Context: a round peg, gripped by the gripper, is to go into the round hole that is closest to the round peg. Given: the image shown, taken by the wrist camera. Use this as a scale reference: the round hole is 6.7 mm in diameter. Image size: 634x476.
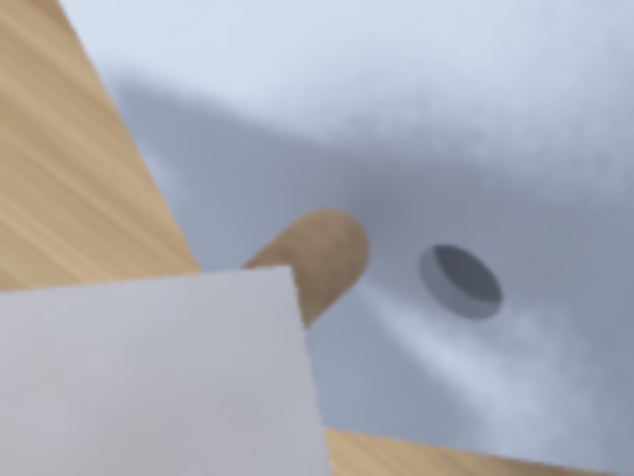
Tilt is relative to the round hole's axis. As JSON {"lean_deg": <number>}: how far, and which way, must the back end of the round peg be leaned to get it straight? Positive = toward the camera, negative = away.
{"lean_deg": 4.3}
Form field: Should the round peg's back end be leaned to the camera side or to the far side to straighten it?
The back end should be leaned 4.3° to the camera side.
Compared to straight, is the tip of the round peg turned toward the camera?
Yes
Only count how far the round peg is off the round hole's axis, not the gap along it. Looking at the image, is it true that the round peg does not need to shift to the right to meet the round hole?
No
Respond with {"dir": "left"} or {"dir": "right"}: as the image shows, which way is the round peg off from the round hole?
{"dir": "left"}
